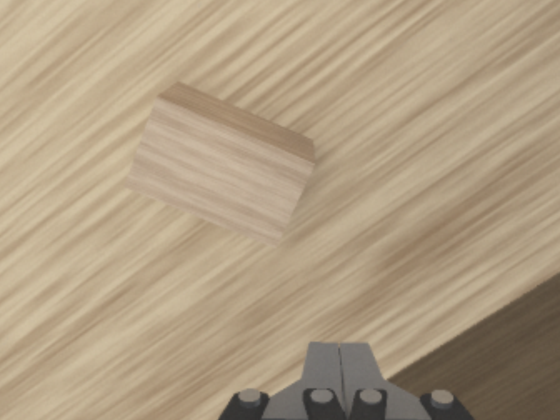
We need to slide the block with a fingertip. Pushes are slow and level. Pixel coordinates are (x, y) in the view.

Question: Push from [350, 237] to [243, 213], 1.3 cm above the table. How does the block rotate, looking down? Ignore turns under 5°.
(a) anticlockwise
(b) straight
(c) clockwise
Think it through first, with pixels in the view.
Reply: In the view, it goes mostly left.
The center of mass is at [225, 161]. Projected to the push's height, it's at [228, 155].
The push's line passes below the center of mass.
Pushing left, below the center of mass, turns it clockwise.
Answer: c
